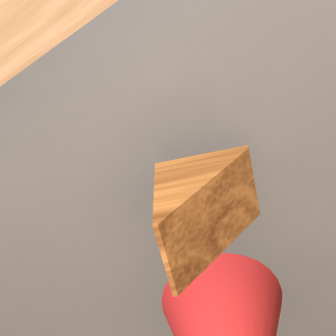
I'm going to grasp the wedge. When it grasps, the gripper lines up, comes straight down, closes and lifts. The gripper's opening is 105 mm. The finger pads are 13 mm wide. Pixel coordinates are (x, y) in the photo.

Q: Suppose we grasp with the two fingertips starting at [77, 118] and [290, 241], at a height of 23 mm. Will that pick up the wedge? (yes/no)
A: no
